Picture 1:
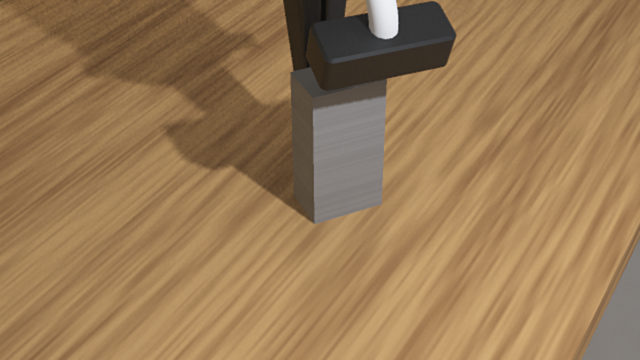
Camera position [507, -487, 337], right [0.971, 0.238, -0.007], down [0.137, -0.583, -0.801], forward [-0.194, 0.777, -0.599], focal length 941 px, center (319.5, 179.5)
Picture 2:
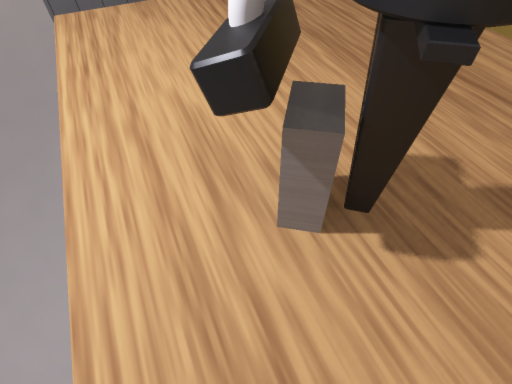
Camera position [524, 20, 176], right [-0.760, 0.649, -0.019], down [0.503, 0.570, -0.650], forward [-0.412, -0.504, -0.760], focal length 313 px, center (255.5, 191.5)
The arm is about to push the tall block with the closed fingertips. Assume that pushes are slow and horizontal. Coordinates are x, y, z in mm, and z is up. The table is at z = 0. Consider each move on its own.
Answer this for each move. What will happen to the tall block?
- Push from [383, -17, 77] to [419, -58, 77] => It starts to tip over.
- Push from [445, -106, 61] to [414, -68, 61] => It starts to tip over.
